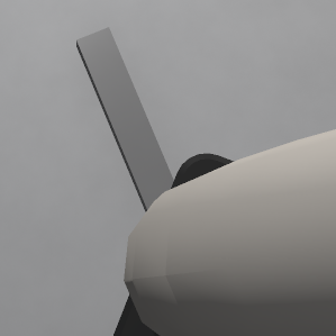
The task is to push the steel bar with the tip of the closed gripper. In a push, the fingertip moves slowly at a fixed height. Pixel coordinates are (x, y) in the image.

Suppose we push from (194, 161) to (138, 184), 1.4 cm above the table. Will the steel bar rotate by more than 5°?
Yes.
